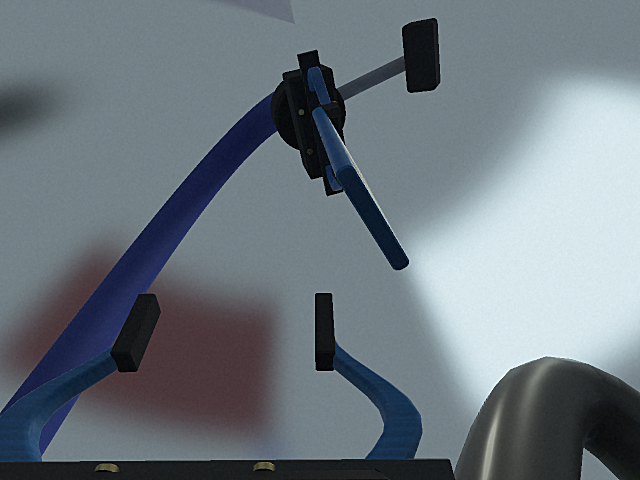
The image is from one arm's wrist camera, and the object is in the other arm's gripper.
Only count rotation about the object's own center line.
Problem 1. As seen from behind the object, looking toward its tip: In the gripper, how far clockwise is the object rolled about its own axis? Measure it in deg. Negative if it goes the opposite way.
20
